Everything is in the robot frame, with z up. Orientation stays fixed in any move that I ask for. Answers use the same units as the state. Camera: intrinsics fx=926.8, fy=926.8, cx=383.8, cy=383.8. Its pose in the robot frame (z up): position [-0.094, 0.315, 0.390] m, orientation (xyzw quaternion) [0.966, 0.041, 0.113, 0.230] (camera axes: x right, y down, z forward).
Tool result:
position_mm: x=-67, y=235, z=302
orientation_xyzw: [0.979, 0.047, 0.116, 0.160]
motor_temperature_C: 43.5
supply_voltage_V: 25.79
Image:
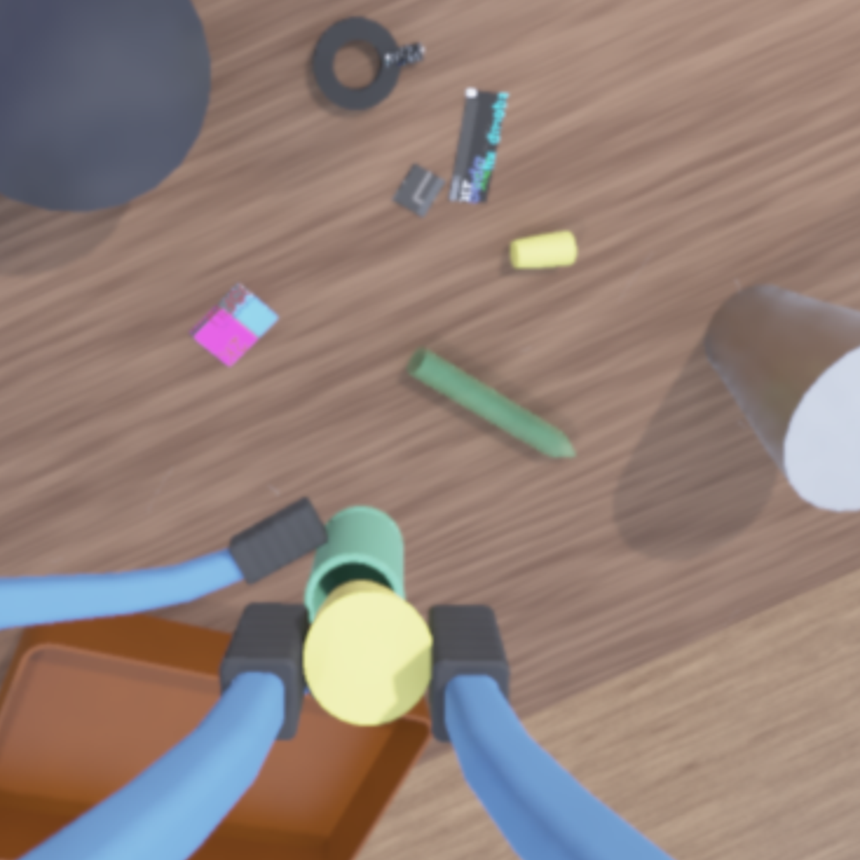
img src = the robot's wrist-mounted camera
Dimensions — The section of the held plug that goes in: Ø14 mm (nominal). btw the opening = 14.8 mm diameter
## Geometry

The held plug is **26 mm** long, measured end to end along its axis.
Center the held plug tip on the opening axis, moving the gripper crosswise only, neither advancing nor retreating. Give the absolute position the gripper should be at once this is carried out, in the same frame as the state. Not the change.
x=-69, y=227, z=304
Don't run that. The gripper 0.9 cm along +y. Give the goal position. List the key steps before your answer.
Now at x=-67, y=235, z=302
Move by x=0, y=9, z=0
x: -67 + 0 = -67
y: 235 + 9 = 244
z: 302 + 0 = 302
So: x=-67, y=244, z=302
